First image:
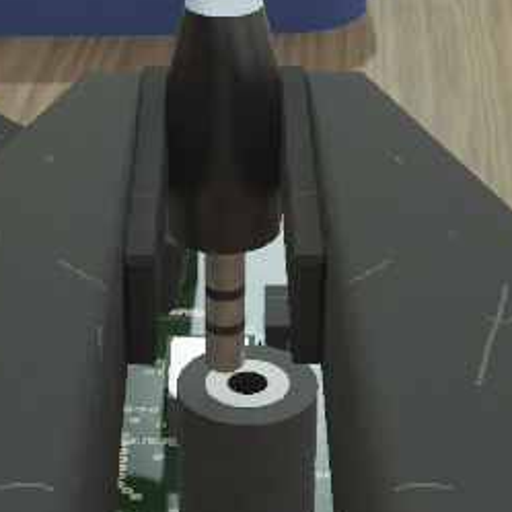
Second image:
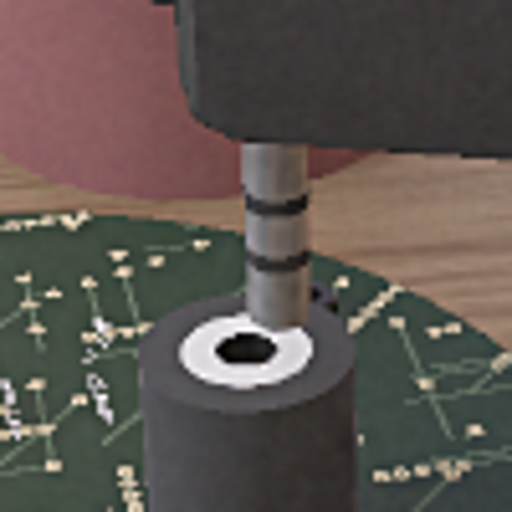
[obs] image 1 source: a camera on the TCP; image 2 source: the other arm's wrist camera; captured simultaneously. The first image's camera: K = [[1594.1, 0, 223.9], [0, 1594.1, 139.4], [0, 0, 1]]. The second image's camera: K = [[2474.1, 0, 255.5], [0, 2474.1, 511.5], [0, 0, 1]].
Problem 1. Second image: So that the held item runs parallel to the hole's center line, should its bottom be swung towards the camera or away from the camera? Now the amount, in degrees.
0 deg
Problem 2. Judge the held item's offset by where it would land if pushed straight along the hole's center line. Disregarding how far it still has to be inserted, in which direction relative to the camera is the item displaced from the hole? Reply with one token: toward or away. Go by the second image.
toward
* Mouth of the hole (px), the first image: [247, 383]
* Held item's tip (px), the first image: [225, 366]
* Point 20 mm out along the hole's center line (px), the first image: [248, 184]
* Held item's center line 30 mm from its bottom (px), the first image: [224, 50]
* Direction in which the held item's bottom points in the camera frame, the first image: [0.00, 0.90, 0.44]
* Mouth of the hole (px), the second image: [246, 350]
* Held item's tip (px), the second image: [279, 321]
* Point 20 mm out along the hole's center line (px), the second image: [232, 33]
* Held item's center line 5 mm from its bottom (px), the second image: [277, 245]
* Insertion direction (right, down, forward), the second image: [0.04, 0.80, 0.59]
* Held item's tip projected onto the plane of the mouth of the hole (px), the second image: [281, 364]
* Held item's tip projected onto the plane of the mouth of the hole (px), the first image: [225, 393]
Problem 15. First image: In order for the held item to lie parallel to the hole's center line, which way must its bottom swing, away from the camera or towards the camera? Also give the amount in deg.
Towards, 1 deg
